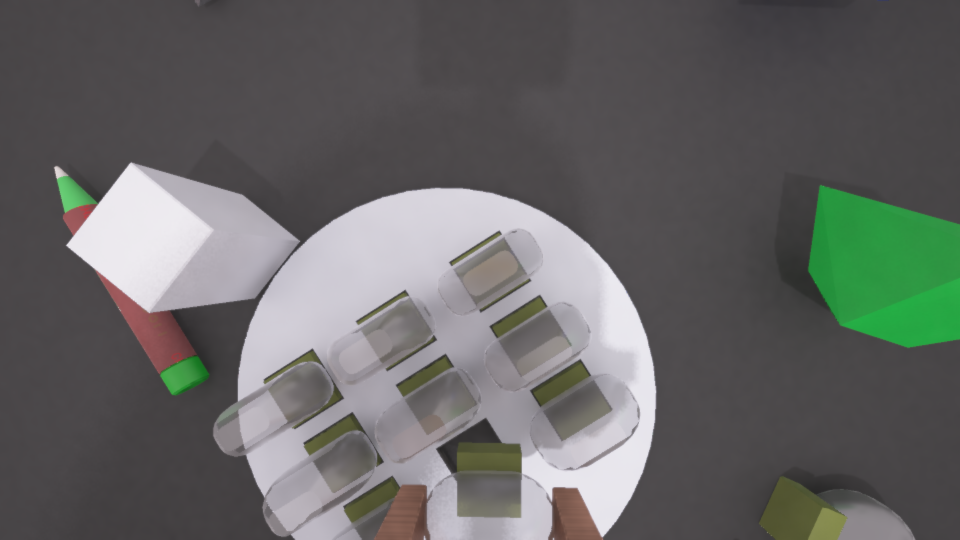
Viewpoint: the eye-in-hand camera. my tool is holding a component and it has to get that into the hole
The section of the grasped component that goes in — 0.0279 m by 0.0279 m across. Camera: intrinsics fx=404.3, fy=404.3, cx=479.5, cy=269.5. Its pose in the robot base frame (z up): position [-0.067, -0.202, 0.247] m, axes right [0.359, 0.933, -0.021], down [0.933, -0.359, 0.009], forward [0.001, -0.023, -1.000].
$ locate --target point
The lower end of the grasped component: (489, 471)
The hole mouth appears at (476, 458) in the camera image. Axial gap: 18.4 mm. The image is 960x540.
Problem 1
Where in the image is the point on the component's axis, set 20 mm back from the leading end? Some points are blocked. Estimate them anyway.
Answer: (489, 497)
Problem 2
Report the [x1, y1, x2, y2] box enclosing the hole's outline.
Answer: [438, 420, 515, 496]
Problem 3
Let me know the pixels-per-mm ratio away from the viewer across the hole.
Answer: 2.0
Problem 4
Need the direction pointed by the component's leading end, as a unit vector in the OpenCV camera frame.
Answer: [0.03, -0.01, 1.00]
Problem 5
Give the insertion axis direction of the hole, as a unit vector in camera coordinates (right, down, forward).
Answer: [0.02, -0.01, 1.00]
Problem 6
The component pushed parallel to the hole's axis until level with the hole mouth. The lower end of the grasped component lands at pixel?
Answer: (489, 453)
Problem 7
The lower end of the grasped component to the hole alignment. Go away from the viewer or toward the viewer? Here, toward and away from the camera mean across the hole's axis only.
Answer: Away
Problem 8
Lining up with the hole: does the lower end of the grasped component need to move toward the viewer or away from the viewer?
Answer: Away
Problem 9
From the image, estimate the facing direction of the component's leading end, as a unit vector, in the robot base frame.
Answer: [0.00, 0.00, -1.00]
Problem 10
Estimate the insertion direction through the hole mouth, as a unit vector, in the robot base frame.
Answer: [0.00, 0.00, -1.00]
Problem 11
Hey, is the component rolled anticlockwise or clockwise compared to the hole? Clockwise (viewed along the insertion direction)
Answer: Clockwise
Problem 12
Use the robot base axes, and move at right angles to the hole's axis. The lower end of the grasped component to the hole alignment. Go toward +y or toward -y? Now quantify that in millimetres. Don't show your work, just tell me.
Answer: 6.9 mm -y
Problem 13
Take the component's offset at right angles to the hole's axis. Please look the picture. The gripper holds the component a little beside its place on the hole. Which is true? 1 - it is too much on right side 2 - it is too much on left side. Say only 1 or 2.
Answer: 1
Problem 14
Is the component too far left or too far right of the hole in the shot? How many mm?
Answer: Right, 6.2 mm
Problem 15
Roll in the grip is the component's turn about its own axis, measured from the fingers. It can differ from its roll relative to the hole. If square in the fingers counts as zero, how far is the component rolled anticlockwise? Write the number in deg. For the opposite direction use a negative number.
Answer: 0
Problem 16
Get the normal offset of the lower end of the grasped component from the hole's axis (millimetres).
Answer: 6.9
